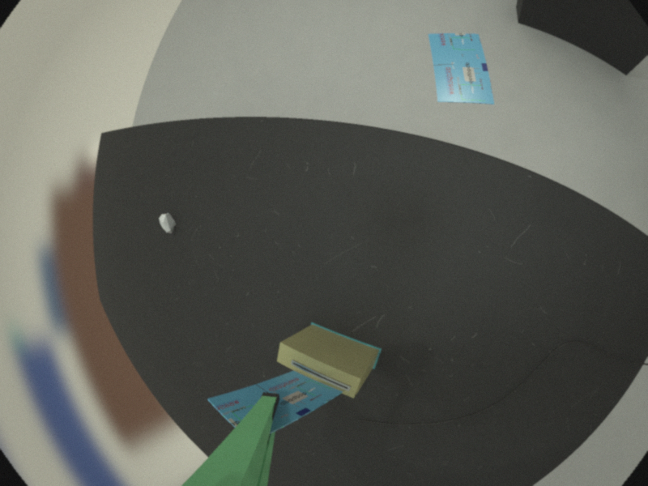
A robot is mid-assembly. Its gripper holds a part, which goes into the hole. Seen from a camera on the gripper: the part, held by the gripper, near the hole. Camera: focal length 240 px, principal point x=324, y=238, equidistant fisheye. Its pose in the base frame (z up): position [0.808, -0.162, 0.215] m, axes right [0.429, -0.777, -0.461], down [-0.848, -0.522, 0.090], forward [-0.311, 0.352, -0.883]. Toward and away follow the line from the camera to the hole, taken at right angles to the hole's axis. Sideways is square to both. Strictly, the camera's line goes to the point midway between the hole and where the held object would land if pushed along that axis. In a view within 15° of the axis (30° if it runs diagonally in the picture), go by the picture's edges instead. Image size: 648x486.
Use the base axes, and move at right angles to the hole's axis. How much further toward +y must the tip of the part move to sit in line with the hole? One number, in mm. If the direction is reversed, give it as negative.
+1.6
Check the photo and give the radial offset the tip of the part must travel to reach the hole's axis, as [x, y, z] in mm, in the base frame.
[0.6, 1.6, -0.1]
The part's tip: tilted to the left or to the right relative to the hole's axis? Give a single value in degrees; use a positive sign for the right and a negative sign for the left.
+13
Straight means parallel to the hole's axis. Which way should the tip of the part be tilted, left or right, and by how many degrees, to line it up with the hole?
Left, 13 degrees
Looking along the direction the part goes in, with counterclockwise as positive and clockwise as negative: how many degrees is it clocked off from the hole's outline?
13°
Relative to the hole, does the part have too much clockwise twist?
No.
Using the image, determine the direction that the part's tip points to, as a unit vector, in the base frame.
[-0.05, -0.26, -0.96]
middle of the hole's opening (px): x=319, y=375
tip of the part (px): x=316, y=381
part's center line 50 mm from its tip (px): x=269, y=402
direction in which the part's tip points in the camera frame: [0.63, 0.09, 0.77]
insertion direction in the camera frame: [0.44, 0.02, 0.90]
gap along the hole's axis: 7.3 mm
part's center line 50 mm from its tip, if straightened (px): x=282, y=412
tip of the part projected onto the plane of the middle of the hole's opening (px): x=320, y=377
